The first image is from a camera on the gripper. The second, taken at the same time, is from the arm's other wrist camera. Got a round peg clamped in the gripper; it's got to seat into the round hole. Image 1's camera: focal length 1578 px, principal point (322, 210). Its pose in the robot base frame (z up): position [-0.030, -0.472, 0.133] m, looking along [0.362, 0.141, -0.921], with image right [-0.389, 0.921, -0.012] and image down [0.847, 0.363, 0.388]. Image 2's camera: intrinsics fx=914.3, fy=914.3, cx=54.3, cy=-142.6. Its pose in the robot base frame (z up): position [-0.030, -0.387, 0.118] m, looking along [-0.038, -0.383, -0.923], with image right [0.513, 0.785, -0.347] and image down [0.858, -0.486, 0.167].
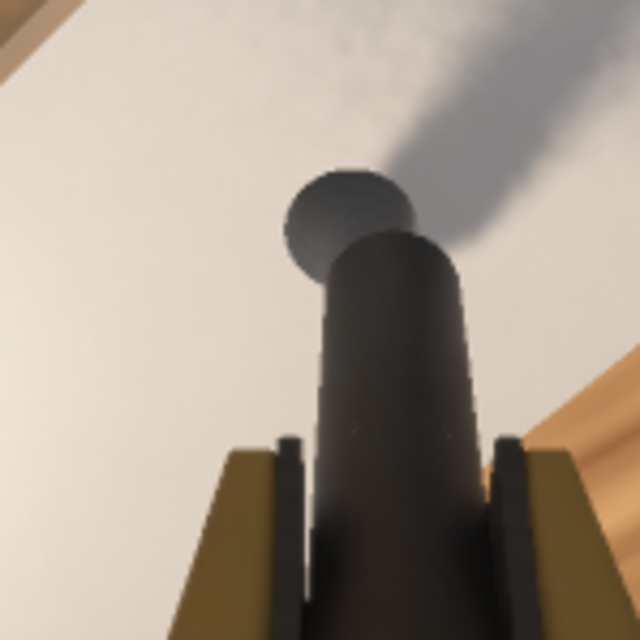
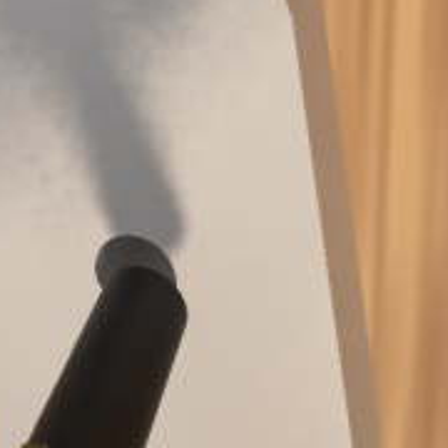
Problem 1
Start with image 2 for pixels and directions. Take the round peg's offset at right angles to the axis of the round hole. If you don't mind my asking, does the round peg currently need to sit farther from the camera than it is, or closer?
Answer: farther
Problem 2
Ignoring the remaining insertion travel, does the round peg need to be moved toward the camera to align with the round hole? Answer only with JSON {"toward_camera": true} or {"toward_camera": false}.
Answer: {"toward_camera": false}
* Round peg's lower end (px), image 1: (392, 292)
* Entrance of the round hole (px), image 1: (351, 230)
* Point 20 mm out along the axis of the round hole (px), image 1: (352, 343)
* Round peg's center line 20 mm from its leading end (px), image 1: (396, 424)
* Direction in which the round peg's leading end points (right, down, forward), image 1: [0.03, -0.39, 0.92]
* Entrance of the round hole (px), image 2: (135, 274)
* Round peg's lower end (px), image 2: (144, 306)
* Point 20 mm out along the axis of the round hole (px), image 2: (87, 381)
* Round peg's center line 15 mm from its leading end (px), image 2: (107, 396)
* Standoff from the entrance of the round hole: 8 mm
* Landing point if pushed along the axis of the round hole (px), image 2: (160, 268)
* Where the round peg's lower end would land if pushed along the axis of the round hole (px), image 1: (389, 250)
